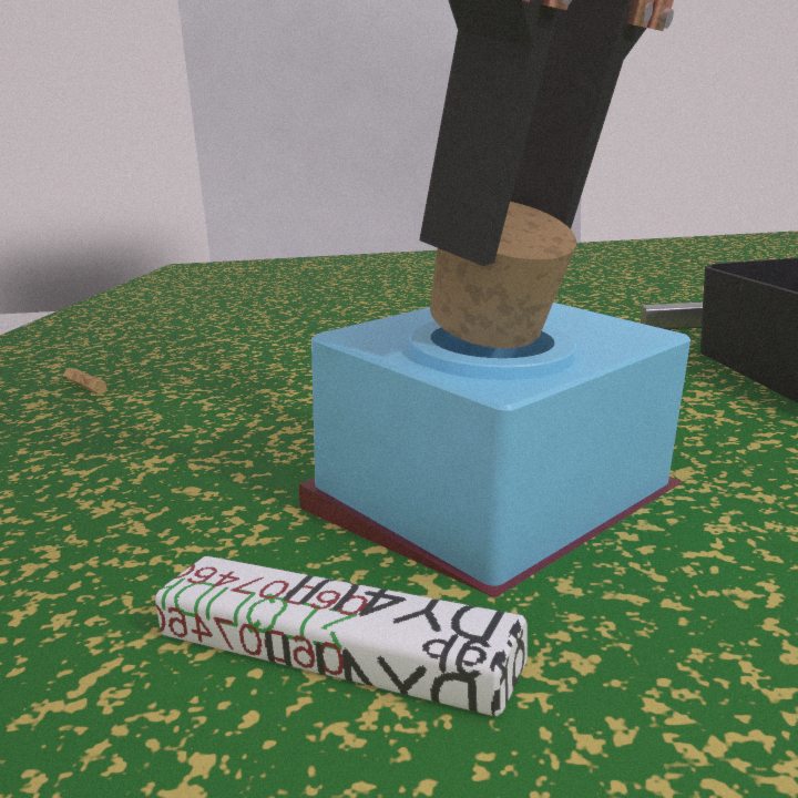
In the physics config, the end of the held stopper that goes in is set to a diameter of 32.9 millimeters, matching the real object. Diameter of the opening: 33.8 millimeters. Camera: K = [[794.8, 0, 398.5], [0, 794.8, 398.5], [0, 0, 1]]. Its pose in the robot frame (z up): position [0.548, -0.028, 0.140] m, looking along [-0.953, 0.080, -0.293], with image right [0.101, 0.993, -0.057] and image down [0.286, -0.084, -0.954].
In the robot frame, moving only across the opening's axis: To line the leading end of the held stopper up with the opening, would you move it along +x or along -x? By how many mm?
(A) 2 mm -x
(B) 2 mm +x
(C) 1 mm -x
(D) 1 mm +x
B
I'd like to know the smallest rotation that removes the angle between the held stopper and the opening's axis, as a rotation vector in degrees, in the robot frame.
[7, -15, 0]
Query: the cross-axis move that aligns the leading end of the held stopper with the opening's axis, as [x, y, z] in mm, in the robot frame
[1.8, 1.7, -0.3]
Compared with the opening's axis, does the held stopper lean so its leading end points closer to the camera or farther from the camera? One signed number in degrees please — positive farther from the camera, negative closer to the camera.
+13.6
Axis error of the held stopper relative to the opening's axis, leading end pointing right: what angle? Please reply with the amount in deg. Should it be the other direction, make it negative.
-9.9
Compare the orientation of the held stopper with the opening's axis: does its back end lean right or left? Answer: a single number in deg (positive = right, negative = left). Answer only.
+9.9
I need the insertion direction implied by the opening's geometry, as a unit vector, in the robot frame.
[-0.09, -0.07, -0.99]
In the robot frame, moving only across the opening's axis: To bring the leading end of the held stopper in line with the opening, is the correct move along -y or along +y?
+y
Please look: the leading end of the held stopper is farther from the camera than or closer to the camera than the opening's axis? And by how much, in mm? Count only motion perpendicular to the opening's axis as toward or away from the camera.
Farther, 1 mm
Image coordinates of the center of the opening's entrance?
(492, 338)
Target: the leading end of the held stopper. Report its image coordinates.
(485, 316)
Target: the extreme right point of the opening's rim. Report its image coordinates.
(554, 341)
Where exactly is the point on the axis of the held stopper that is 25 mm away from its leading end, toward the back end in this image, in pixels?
(507, 232)
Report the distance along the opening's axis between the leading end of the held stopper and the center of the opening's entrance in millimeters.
6 mm
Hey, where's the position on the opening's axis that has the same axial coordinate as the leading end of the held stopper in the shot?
(493, 318)
